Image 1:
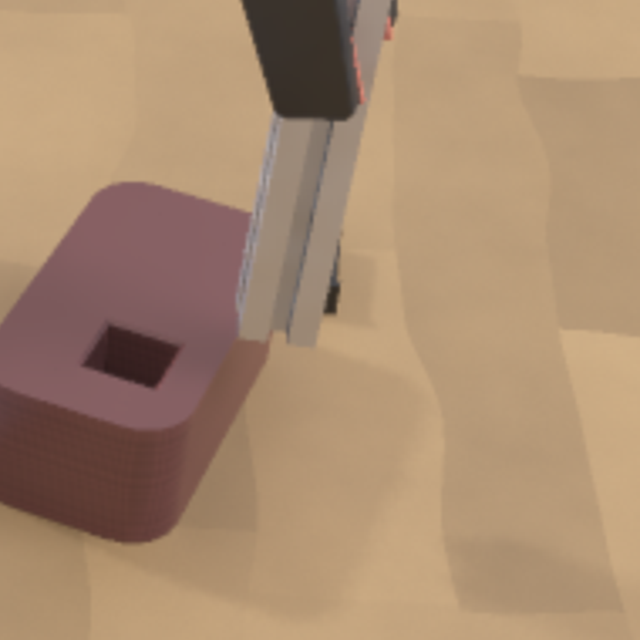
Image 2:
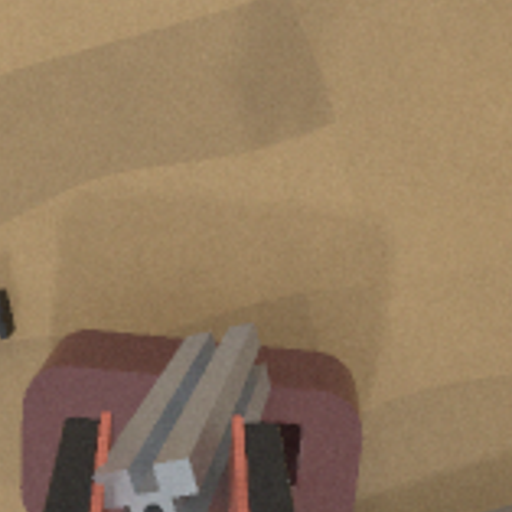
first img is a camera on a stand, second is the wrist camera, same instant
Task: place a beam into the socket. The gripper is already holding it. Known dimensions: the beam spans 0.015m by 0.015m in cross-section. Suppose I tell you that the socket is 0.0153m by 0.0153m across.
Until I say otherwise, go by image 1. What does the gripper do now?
Tilt the beam's back end 2° left and 5° closer to the camera, pivoting on its leading end. Twist it 20° clockwise, as seen from its back end. Shift the beam 26.7 mm left and 3.7 mm closer to the camera. Then slide it straight in.

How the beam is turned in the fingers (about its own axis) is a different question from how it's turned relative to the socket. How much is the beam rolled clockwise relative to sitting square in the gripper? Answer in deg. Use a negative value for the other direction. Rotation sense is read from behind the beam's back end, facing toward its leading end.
-17
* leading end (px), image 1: [274, 322]
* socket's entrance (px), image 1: [132, 353]
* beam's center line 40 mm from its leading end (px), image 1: [312, 143]
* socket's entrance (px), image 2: [266, 453]
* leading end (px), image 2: [229, 361]
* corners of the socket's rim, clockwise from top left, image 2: [235, 419], [302, 426], [295, 487], [230, 480]
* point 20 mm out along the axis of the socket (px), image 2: [263, 491]
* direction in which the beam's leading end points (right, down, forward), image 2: [0.19, -0.26, 0.95]
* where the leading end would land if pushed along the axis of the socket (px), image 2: [231, 347]
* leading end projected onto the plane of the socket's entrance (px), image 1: [268, 362]
